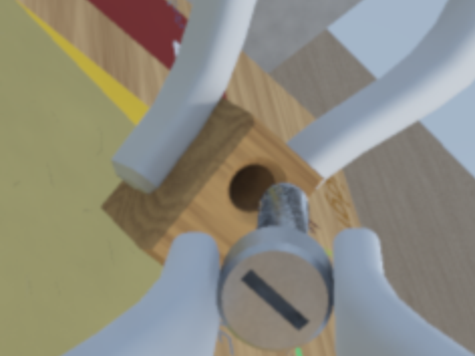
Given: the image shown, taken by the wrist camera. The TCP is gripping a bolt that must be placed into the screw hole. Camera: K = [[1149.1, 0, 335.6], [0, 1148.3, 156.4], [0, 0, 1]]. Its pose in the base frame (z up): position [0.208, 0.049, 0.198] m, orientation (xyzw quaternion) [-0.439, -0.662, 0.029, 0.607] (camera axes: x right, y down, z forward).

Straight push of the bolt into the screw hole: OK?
No. Swing the bolt's rear end 26° right, pivoting on its leading end. Move the bolt 1 mm right and 2 mm down in the image. Then slide it straight in.
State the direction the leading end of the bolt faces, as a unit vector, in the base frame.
[-0.95, 0.30, -0.10]
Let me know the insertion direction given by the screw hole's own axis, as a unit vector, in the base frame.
[-0.90, 0.00, -0.43]
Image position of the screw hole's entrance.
x=255, y=190
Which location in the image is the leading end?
x=284, y=205
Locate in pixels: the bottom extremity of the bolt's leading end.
x=284, y=228
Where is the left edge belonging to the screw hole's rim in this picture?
x=231, y=194
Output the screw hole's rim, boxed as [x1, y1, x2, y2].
[232, 166, 279, 215]
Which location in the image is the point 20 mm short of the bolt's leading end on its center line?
x=281, y=240
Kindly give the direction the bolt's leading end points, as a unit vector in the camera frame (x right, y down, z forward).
[-0.01, -0.28, 0.96]
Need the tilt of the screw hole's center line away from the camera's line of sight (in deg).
28
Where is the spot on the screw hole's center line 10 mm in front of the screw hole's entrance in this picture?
x=274, y=204
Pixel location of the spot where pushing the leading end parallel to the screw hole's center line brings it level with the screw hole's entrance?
x=251, y=183
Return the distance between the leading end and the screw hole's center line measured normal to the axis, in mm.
2
